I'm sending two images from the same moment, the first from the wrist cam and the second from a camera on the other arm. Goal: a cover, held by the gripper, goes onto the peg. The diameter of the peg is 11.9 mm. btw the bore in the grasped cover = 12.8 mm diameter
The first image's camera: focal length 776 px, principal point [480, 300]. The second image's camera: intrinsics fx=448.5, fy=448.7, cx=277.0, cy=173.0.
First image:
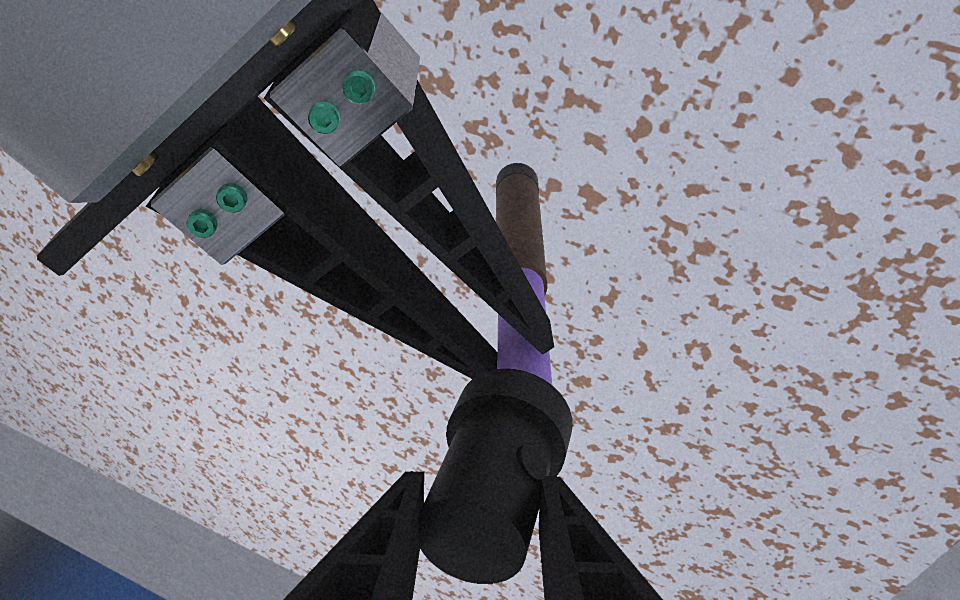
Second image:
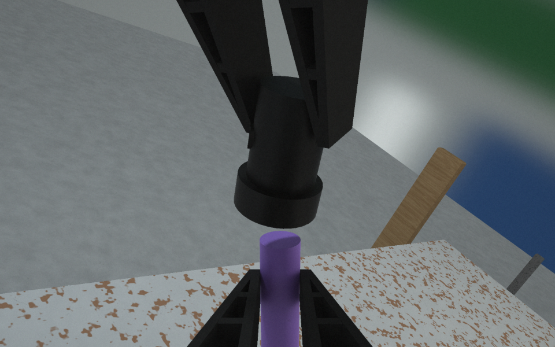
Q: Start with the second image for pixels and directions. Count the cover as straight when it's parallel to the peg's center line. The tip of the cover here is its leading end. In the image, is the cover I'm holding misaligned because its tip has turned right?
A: No

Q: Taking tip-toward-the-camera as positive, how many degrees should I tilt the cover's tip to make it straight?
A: 9.2 degrees

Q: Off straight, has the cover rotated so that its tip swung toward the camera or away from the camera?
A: Away from the camera

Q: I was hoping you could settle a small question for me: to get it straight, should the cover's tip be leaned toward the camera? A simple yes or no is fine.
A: Yes

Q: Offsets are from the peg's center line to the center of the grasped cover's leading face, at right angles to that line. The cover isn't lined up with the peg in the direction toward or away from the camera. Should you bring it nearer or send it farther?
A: Farther

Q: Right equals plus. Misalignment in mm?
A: -1 mm
